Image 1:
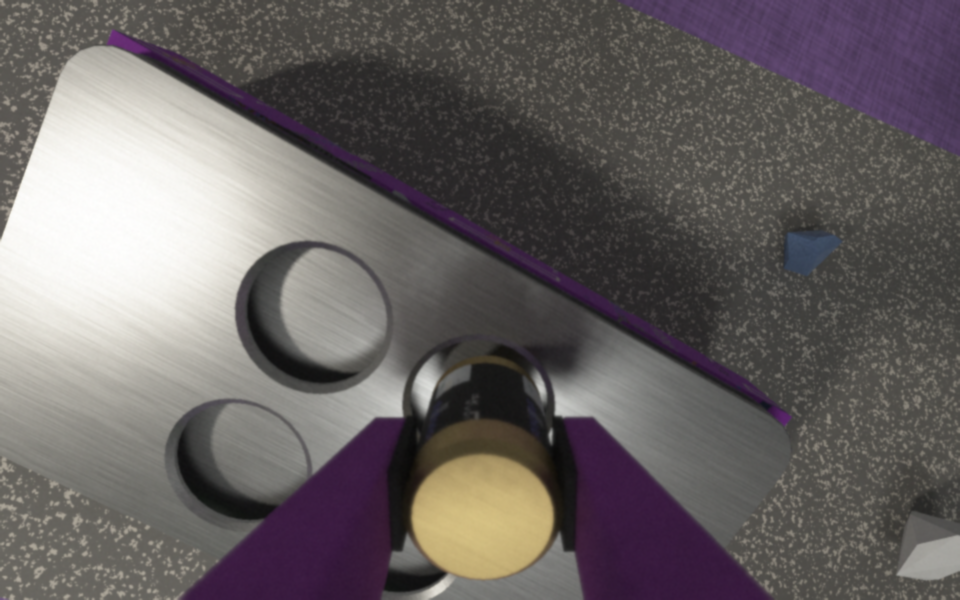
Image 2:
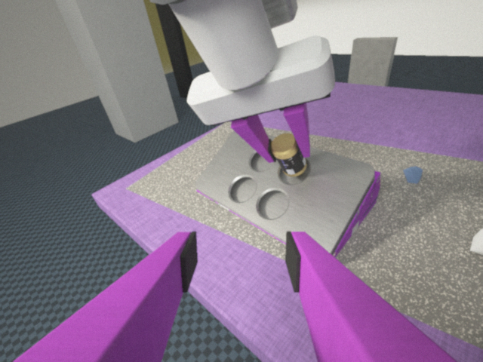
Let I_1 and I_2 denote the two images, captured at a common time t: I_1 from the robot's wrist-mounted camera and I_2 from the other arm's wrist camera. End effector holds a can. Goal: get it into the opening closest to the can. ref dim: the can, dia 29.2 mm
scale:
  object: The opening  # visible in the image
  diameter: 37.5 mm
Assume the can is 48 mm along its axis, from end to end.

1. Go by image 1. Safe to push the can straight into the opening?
Yes. It's lined up and straight, so push it straight in.
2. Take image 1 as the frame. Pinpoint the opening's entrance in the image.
[478, 407]
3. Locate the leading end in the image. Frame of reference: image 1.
[486, 405]
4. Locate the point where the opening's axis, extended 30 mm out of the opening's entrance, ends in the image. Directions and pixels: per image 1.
[475, 465]
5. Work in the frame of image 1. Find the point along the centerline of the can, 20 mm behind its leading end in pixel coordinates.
[484, 442]
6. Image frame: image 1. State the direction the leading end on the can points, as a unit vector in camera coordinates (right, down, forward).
[0.02, -0.24, 0.97]
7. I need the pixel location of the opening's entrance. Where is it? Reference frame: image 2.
[293, 170]
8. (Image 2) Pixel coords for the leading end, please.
[294, 167]
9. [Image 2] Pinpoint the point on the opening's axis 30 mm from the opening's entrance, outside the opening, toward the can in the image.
[286, 156]
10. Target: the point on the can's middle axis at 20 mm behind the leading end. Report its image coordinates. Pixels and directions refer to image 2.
[290, 157]
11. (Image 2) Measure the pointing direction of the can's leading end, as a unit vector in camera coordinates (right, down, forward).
[0.42, 0.49, 0.76]
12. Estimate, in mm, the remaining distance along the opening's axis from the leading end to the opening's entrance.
3.3 mm
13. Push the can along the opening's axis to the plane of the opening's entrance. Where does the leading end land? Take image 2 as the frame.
[295, 168]
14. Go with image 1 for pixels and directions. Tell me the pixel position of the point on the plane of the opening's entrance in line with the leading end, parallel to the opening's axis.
[486, 400]
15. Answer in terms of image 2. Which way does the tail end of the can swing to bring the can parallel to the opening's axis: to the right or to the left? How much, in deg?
0°
